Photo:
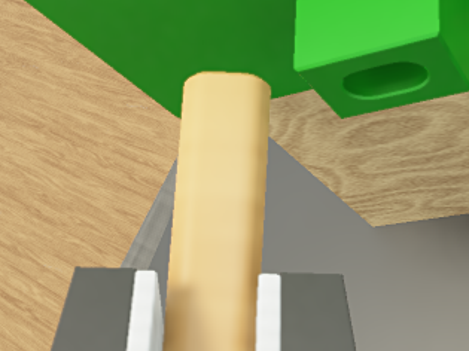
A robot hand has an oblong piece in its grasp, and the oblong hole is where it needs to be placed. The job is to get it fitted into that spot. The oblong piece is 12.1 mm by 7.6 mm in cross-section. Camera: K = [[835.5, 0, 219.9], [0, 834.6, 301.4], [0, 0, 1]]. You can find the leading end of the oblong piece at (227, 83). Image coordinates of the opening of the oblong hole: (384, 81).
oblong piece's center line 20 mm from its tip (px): (218, 217)
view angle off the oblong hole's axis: 60°
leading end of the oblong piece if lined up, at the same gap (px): (384, 102)
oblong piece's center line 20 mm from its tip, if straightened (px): (218, 217)
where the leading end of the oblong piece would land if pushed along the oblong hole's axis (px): (229, 63)

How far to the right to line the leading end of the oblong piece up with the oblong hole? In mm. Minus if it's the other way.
+22.1

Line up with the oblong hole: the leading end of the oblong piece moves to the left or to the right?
right

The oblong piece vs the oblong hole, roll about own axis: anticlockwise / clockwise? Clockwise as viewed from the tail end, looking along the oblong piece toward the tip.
clockwise

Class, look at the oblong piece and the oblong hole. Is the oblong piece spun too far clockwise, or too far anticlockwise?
clockwise

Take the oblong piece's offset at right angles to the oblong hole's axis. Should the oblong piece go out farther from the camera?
Yes

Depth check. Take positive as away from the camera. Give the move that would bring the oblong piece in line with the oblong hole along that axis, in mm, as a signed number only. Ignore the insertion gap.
+4.5
